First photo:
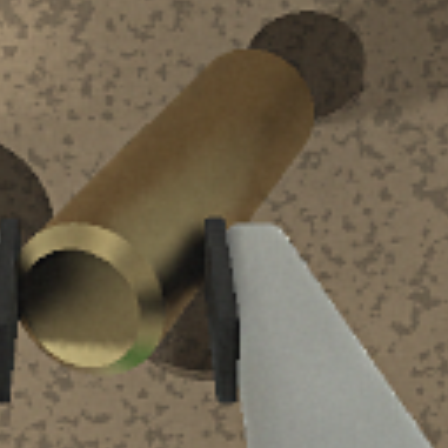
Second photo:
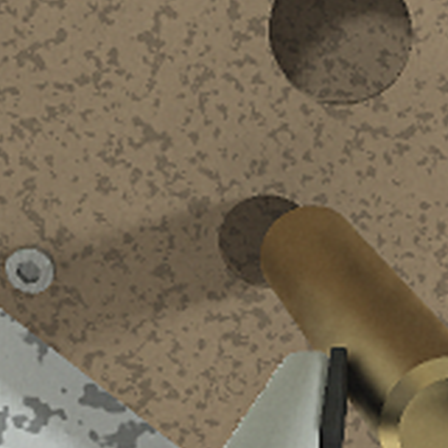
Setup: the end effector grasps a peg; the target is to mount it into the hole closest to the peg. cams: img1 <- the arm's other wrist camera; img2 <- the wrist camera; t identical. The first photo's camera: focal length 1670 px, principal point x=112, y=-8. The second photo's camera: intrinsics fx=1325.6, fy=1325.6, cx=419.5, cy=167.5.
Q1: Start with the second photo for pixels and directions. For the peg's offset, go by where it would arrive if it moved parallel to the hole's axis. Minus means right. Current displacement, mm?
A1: -4.4 mm
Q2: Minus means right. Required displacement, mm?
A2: 4.4 mm
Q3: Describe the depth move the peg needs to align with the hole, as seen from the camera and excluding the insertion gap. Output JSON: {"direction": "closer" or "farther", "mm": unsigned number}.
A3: {"direction": "farther", "mm": 2.5}
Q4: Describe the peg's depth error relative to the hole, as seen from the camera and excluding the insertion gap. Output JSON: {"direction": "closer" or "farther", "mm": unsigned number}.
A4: {"direction": "closer", "mm": 2.5}
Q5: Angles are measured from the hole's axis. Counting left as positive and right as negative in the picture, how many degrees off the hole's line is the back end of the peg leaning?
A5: -21°
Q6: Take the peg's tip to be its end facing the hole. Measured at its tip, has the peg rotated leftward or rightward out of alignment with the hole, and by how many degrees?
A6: Leftward, 21°
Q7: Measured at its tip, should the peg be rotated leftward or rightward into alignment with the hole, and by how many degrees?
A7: Rightward, 21°
